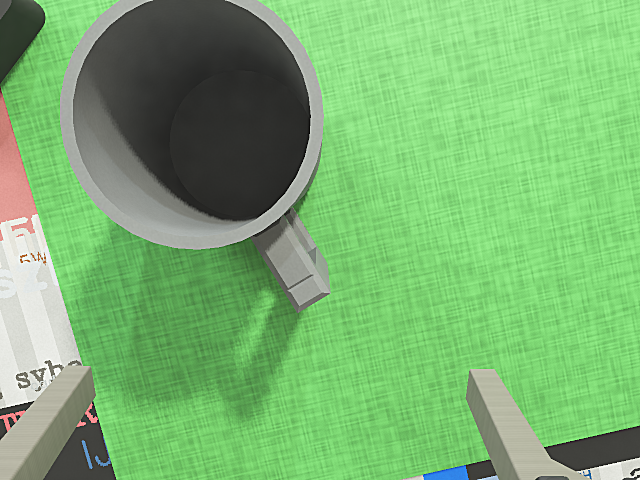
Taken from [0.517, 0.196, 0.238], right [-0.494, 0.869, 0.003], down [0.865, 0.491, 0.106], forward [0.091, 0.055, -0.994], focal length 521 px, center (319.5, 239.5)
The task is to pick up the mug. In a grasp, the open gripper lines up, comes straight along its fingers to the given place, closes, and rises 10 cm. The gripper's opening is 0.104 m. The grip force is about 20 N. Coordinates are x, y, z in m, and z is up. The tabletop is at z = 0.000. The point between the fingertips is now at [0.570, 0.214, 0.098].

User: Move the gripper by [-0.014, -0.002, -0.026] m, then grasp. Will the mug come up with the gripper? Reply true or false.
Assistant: false
